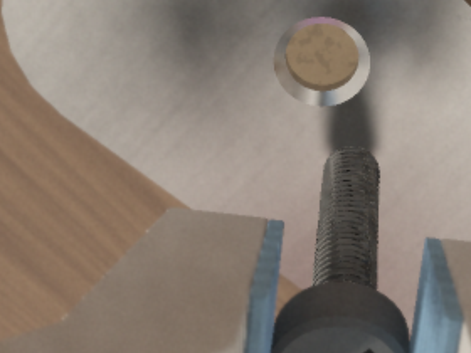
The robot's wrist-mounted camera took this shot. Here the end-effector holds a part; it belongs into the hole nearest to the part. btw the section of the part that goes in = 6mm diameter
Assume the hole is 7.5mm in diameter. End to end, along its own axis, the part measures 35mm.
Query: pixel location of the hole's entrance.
(321, 62)
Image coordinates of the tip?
(351, 169)
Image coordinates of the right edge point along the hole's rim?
(358, 64)
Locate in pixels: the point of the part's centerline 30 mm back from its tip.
(340, 342)
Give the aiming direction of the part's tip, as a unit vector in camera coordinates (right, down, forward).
[0.04, -0.58, 0.81]
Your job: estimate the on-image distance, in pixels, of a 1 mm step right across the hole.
9.9
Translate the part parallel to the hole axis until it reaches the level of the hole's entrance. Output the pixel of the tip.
(351, 156)
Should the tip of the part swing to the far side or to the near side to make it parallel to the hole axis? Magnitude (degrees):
Near side, 3°
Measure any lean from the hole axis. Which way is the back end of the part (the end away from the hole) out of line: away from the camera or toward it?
Toward it
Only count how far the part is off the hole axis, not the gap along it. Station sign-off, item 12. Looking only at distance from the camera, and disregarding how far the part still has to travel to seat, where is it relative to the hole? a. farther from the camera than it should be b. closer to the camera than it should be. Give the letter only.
a
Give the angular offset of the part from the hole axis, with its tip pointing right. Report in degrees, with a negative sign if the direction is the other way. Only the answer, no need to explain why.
1
